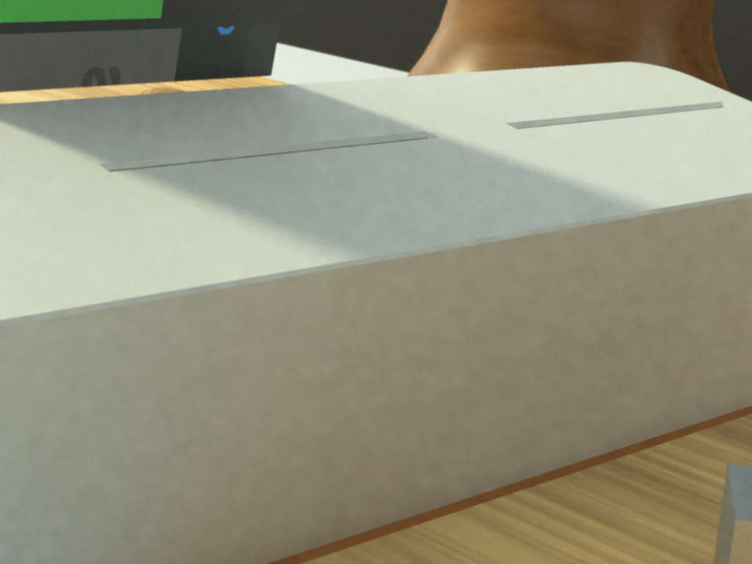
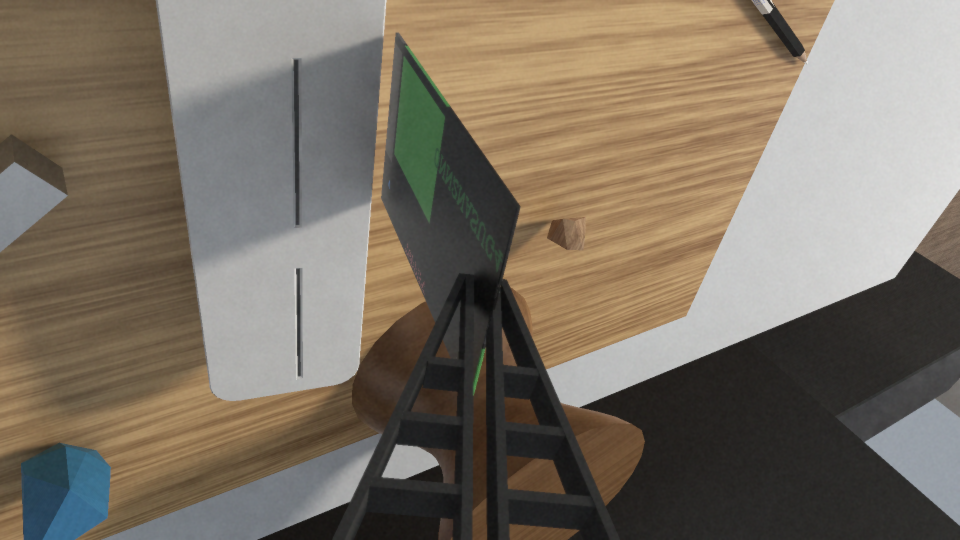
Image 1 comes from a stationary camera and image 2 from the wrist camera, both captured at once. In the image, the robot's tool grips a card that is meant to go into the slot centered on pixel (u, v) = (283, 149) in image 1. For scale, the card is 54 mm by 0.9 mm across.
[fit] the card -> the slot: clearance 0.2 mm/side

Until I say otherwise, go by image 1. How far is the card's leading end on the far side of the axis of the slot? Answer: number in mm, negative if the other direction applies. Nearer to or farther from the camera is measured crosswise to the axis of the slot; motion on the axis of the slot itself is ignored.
+15.8
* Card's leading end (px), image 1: (118, 84)
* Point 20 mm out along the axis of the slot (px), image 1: (308, 4)
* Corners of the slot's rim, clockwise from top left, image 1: (113, 164), (421, 133), (427, 136), (119, 168)
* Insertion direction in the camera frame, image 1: [-0.19, 0.90, 0.40]
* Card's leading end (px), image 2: (389, 122)
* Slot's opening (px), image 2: (297, 150)
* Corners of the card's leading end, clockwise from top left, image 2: (395, 37), (398, 37), (383, 194), (381, 194)
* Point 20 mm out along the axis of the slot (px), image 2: (308, 187)
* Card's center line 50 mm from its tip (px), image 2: (439, 216)
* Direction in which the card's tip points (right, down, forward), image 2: [-0.35, -0.63, 0.70]
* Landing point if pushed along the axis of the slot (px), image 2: (388, 121)
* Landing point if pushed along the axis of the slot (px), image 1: (118, 85)

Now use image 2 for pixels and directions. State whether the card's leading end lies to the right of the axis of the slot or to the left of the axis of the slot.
Right

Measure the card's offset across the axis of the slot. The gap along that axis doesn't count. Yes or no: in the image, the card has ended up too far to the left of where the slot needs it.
No
